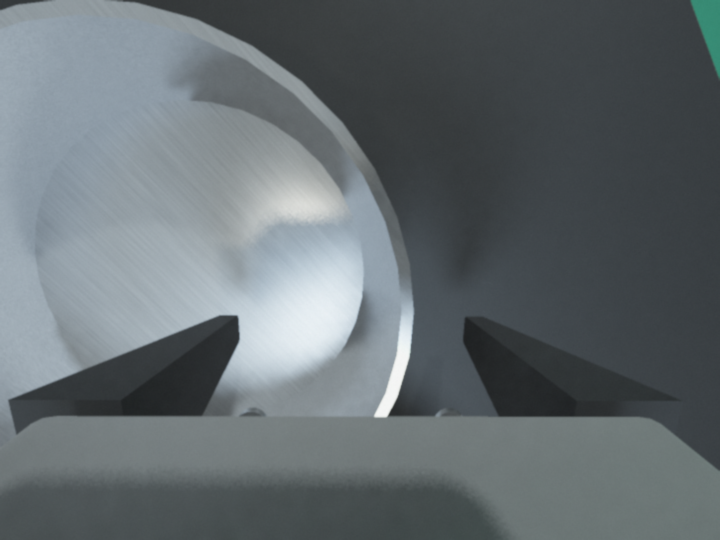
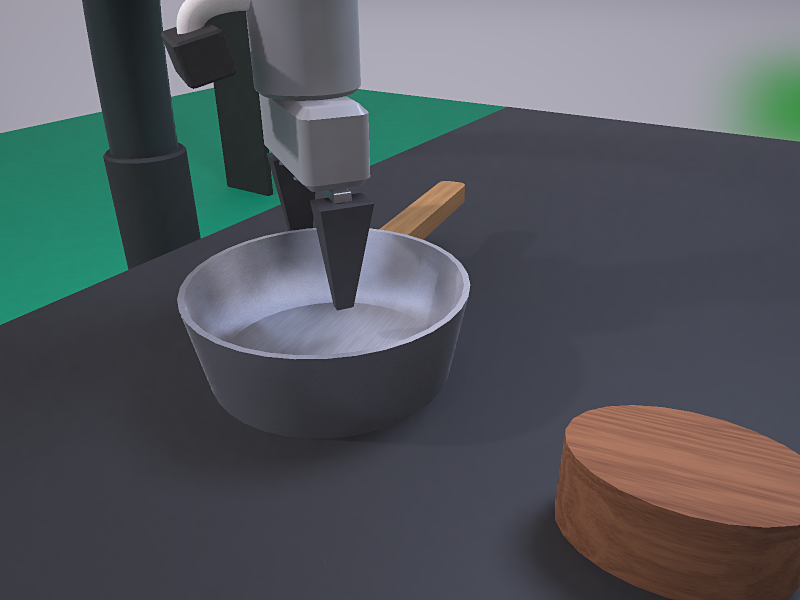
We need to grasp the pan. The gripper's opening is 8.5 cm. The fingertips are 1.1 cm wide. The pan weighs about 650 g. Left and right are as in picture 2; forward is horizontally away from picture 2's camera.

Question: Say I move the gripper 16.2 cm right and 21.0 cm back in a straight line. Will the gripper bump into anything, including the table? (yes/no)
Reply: yes
